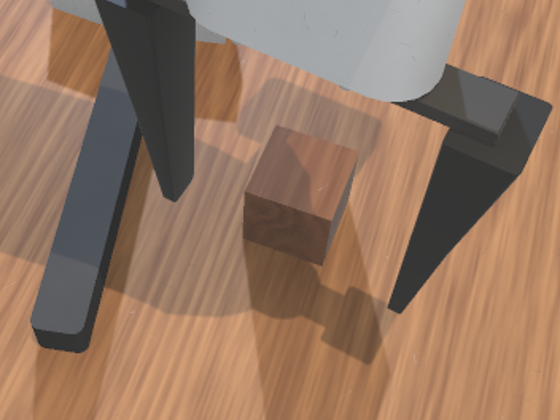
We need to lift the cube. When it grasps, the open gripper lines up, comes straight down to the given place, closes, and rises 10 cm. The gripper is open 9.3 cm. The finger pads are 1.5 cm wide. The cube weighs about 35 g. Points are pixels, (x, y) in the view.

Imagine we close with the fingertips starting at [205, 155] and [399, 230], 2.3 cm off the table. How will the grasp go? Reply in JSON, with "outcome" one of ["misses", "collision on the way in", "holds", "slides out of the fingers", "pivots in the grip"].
{"outcome": "holds"}
